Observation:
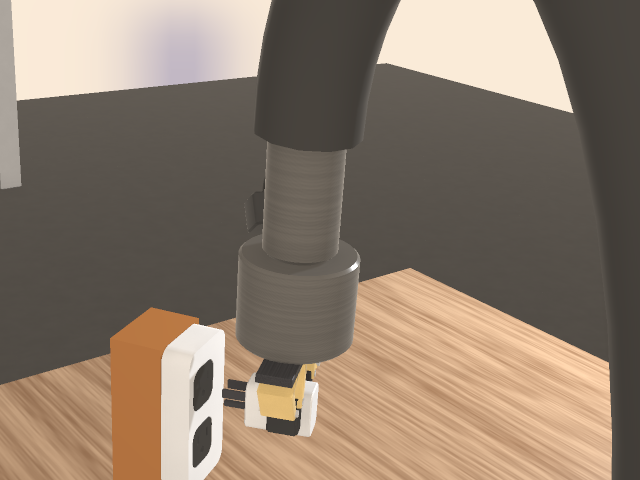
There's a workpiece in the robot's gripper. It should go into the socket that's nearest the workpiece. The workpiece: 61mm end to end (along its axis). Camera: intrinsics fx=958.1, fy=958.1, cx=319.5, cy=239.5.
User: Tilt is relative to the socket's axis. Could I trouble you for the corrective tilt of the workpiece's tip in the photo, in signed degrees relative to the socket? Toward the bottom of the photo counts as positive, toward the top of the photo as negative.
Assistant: -4.3°

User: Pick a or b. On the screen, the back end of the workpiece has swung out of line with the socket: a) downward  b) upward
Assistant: b

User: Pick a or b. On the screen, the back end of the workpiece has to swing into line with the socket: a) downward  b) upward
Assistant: a

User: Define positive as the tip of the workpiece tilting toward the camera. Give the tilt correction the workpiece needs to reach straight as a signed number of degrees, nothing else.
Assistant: -7.9

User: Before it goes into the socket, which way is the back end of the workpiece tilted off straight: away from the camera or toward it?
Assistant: The back end is tilted 7.9° away from the camera.

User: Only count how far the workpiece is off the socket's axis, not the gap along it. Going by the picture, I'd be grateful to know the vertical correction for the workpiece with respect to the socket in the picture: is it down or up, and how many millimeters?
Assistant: Up, 2.8 mm

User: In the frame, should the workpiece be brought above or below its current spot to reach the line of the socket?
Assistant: Above

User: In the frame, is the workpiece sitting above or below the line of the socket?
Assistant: Below
